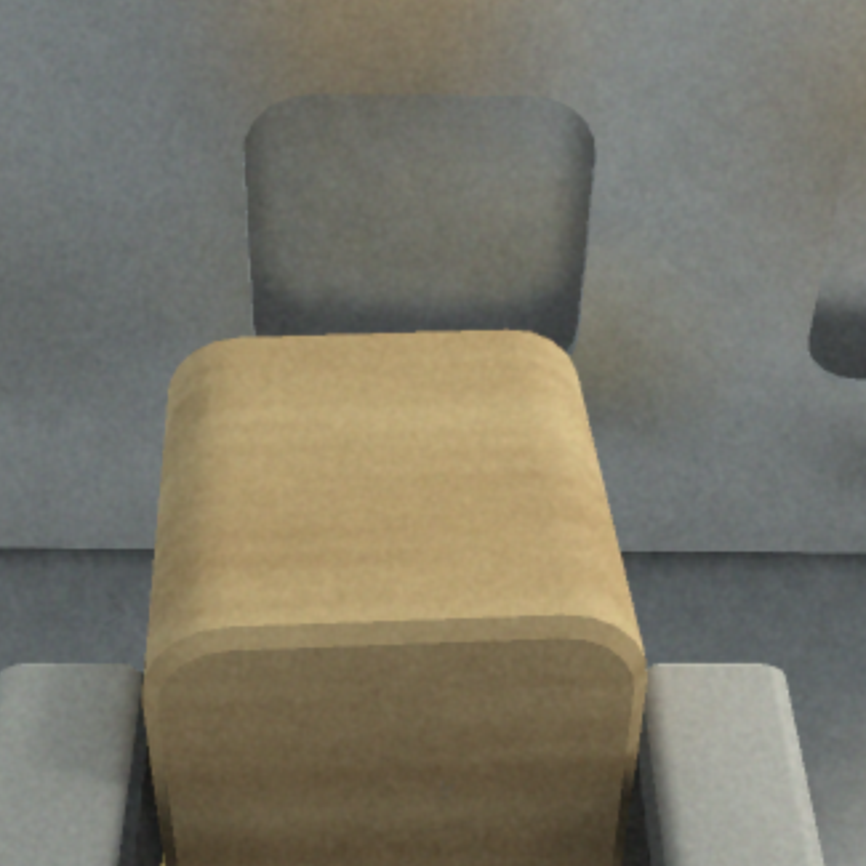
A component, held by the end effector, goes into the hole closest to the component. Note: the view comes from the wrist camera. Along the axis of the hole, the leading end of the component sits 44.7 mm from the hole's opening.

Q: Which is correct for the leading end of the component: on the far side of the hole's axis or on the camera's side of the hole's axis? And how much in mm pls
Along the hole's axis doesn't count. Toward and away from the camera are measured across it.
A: camera's side, 1.6 mm
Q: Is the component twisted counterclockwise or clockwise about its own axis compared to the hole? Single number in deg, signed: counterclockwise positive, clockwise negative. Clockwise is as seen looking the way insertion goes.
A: 0
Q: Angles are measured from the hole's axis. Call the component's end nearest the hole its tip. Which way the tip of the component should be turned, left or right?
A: It should be turned to the right.
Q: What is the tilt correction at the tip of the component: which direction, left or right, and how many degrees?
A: Right, 3°
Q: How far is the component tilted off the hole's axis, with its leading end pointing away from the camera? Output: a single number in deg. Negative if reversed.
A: 2
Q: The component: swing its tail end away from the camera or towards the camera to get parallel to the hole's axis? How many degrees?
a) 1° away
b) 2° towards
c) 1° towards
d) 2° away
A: d
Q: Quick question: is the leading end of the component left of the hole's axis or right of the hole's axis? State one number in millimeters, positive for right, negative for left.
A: -4.7
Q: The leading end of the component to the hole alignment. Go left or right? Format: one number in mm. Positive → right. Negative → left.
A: 4.7
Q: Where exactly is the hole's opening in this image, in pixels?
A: [417, 250]
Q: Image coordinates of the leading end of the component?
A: [374, 491]
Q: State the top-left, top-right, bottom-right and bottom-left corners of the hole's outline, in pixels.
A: [238, 93], [603, 96], [573, 386], [255, 384]
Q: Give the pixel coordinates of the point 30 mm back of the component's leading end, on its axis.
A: [390, 717]
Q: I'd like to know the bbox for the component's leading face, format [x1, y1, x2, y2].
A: [175, 331, 567, 631]
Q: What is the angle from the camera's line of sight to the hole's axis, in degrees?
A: 33°
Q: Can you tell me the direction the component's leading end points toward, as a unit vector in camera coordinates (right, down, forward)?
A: [-0.05, -0.64, 0.77]
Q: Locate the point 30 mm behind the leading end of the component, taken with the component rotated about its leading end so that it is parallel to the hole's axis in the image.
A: [371, 727]
